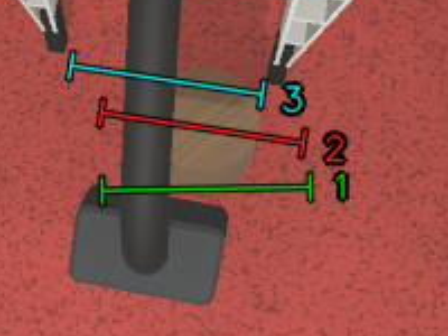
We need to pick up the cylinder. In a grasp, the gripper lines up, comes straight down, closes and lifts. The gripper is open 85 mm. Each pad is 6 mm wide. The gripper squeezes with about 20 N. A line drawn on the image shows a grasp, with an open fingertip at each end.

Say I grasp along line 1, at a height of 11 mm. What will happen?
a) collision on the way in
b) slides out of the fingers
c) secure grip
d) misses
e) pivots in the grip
b
